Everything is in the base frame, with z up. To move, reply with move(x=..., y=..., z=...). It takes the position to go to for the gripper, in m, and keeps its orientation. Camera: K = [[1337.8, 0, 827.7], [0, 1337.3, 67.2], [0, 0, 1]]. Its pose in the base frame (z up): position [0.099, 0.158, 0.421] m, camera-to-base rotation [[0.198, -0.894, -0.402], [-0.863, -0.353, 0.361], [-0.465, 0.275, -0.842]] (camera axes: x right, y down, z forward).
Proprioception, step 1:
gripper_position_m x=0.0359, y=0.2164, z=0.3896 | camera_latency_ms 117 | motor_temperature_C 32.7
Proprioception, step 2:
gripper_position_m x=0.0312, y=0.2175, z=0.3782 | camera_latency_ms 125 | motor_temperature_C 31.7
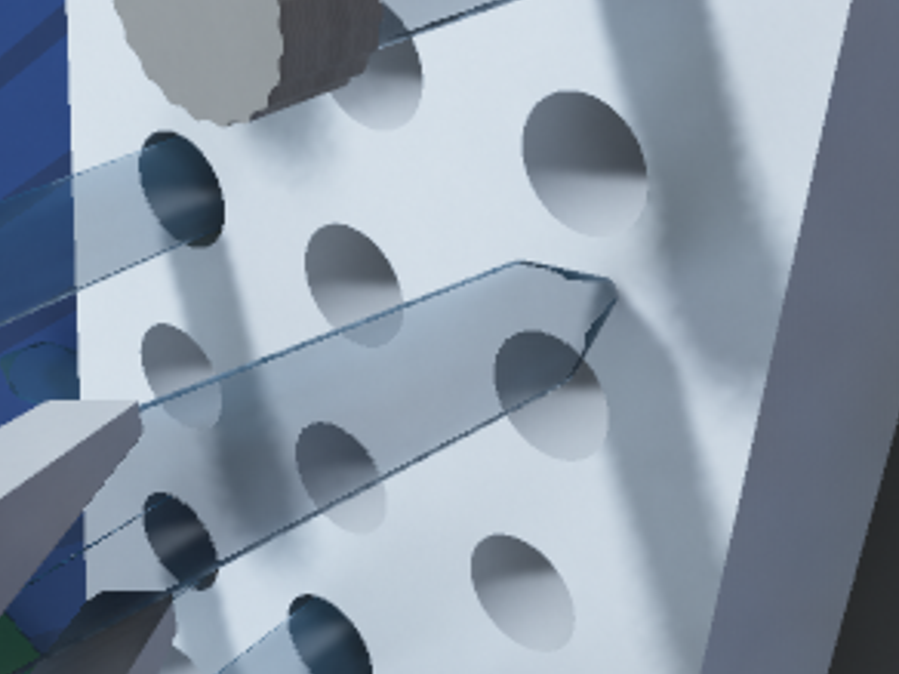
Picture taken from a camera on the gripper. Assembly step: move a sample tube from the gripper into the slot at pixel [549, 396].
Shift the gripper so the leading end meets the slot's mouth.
move(x=0.0156, y=0.2223, z=0.3778)
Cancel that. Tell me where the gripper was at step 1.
x=0.0359, y=0.2164, z=0.3896
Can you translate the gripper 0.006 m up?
move(x=0.0312, y=0.2175, z=0.3842)
